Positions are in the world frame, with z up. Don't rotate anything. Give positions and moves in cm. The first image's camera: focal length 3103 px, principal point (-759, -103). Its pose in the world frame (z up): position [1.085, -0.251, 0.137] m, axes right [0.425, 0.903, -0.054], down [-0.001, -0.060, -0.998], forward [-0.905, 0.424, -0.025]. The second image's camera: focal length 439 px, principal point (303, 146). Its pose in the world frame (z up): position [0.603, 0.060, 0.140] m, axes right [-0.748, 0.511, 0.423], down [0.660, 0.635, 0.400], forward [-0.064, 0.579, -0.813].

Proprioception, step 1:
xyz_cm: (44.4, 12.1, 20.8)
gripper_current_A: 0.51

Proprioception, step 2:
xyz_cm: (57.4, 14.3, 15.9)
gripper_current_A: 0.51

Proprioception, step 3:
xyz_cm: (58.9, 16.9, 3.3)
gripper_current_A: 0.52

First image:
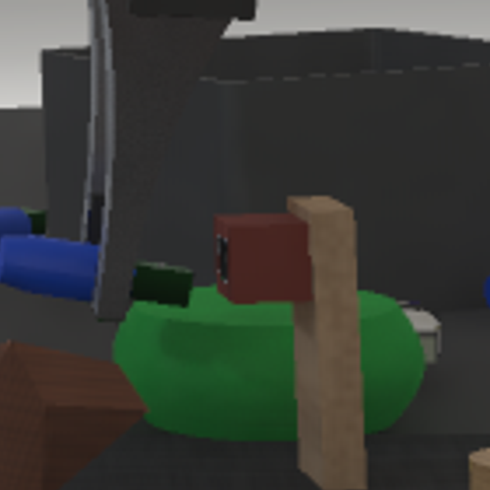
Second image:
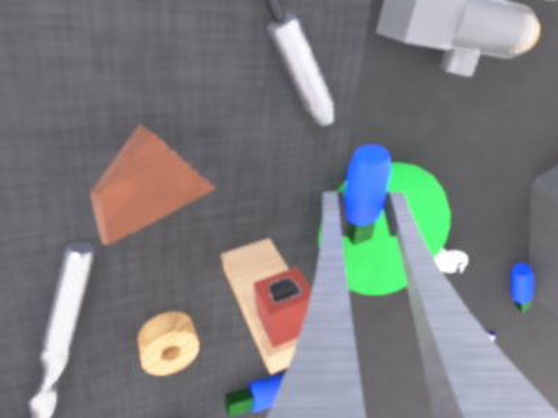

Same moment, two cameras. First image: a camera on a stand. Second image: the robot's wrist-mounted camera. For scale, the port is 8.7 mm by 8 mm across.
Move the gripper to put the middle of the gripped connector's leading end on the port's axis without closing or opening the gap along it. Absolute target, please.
(61.7, 15.1, 4.4)
